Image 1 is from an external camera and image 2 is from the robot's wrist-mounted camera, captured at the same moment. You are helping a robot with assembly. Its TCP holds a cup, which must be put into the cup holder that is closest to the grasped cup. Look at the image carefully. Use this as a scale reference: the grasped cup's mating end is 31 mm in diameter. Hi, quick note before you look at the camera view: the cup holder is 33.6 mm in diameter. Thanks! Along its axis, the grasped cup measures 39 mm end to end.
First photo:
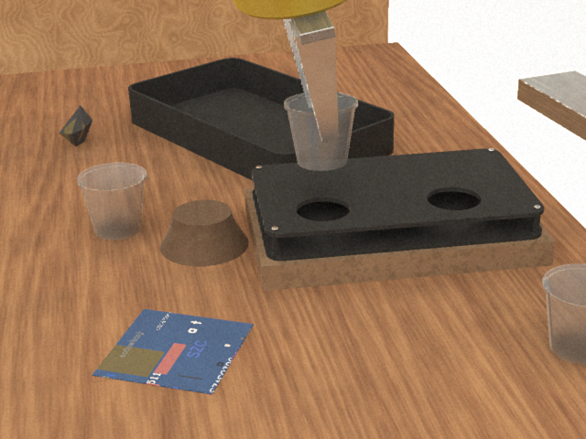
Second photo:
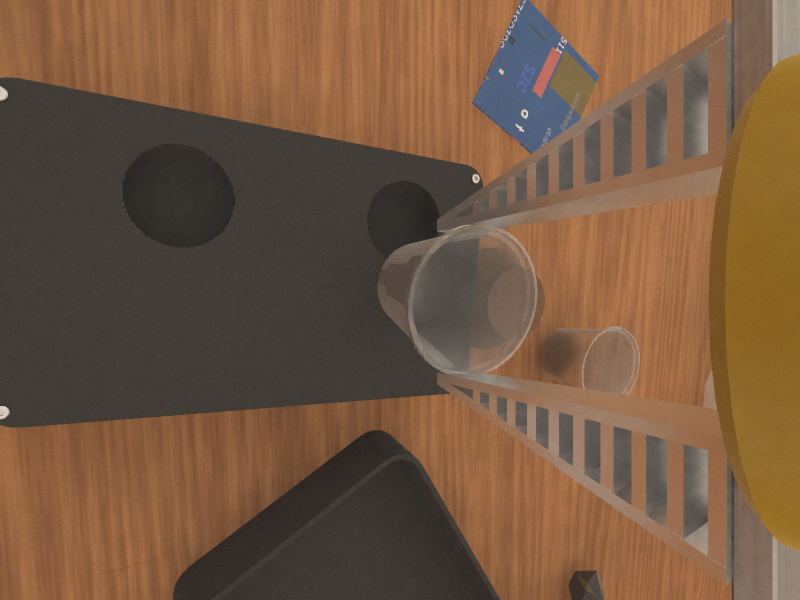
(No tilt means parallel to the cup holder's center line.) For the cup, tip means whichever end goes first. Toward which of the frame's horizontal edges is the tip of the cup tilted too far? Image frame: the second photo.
Toward the top edge

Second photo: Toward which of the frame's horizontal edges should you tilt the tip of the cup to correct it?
Toward the bottom edge

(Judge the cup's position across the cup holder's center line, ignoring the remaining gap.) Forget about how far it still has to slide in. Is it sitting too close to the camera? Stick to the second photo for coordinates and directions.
Yes

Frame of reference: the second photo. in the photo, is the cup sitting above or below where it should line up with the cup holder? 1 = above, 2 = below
2

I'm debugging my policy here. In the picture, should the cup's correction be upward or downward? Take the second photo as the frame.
Upward
